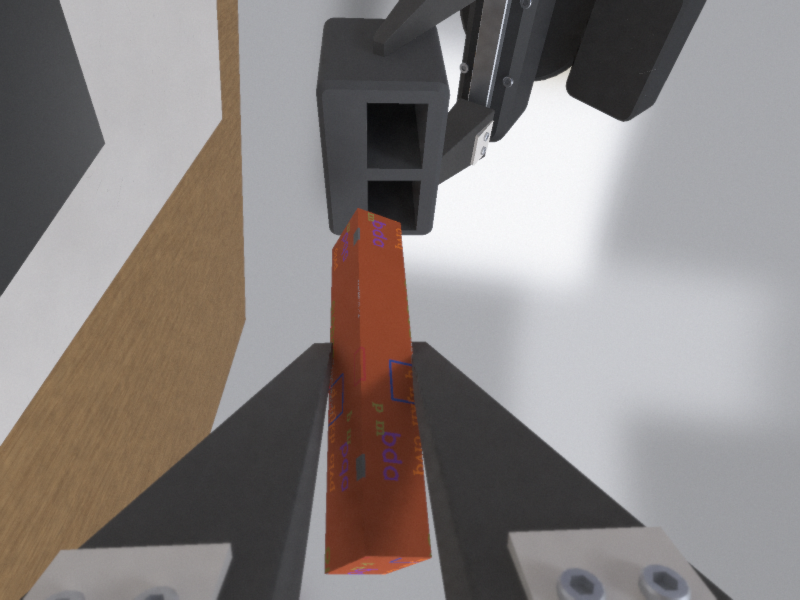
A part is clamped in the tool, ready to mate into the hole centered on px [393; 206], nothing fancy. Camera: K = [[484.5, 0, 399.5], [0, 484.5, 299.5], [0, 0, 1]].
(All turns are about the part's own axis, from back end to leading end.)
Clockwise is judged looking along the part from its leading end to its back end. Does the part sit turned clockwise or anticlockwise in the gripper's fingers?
Anticlockwise

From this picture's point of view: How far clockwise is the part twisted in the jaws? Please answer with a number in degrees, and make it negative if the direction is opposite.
26

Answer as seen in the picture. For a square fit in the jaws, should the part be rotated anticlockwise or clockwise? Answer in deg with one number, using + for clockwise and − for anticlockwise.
-26

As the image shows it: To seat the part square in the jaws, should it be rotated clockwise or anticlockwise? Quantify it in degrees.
Anticlockwise, 26 degrees
